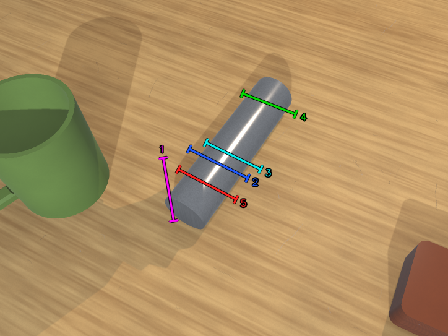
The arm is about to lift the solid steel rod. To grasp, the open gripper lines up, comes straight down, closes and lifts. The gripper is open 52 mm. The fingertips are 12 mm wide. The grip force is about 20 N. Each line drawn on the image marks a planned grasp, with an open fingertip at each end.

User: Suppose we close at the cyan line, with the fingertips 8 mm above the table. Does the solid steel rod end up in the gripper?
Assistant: Yes.
